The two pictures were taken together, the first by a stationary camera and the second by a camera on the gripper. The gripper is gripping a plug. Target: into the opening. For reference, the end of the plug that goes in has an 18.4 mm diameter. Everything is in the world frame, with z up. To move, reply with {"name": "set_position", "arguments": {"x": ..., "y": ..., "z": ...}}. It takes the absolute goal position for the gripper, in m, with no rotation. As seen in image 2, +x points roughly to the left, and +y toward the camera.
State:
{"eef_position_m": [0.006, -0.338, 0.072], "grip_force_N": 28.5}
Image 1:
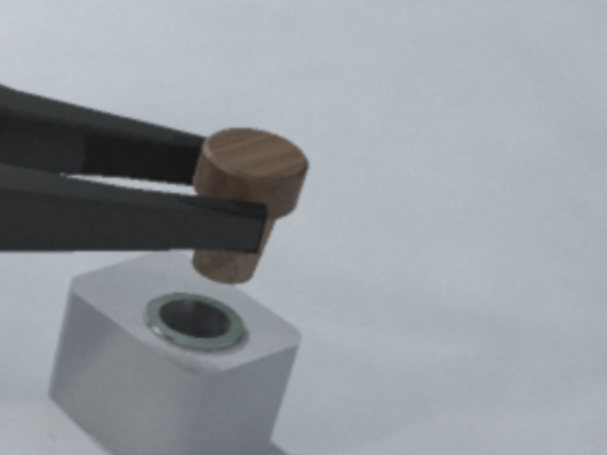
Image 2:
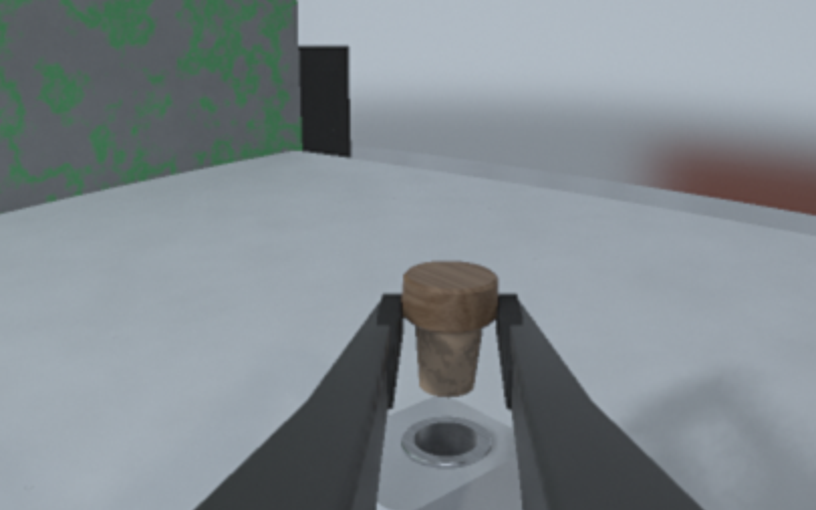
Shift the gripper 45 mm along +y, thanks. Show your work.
Now at [0.006, -0.338, 0.072]
Move by [0.000, 0.045, 0.000]
x: 0.006 + 0.000 = 0.006
y: -0.338 + 0.045 = -0.293
z: 0.072 + 0.000 = 0.072
Final answer: {"name": "set_position", "arguments": {"x": 0.006, "y": -0.293, "z": 0.072}}
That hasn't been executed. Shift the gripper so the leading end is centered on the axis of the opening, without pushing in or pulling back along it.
{"name": "set_position", "arguments": {"x": 0.006, "y": -0.335, "z": 0.072}}
